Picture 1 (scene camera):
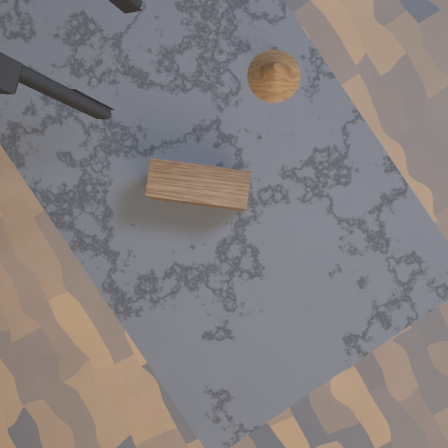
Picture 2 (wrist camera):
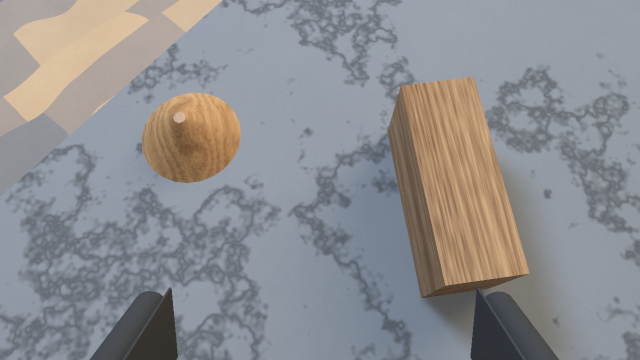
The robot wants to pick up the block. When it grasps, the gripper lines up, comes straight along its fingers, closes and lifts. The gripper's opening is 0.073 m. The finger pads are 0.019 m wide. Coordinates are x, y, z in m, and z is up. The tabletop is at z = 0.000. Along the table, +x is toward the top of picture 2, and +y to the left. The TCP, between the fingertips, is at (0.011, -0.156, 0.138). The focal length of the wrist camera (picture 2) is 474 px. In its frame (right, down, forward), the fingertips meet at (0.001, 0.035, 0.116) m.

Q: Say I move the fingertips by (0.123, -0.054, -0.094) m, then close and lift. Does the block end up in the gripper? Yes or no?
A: Yes

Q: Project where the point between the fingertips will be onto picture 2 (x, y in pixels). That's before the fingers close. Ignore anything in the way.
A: (428, 84)

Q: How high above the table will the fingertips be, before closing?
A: 0.044 m
